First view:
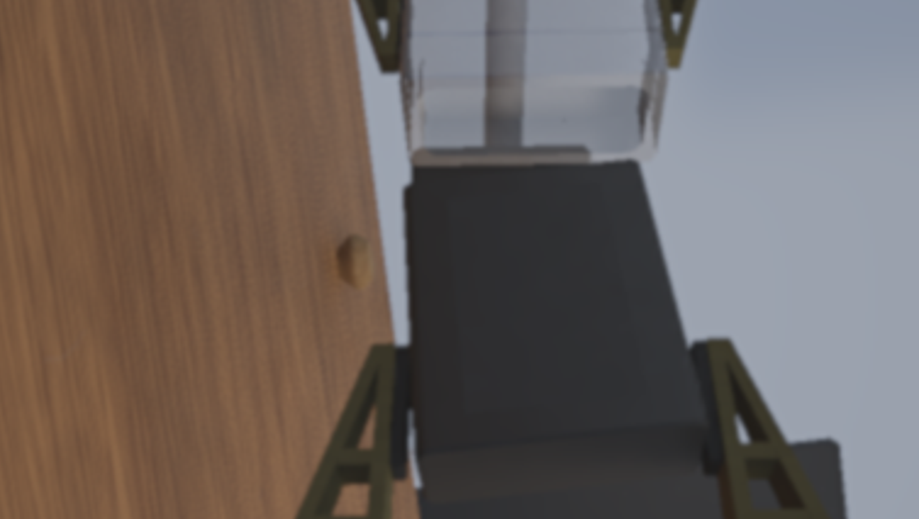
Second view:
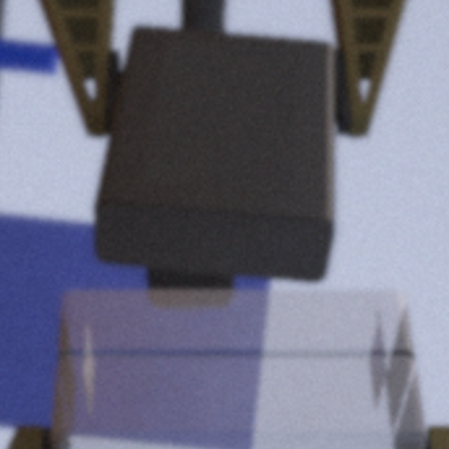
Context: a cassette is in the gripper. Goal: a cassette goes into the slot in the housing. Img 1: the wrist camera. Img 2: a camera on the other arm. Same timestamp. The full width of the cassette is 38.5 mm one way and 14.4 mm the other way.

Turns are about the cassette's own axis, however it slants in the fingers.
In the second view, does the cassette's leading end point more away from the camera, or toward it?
Toward
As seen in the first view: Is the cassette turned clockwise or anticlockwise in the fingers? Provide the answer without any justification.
Anticlockwise
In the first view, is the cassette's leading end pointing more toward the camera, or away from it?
Away
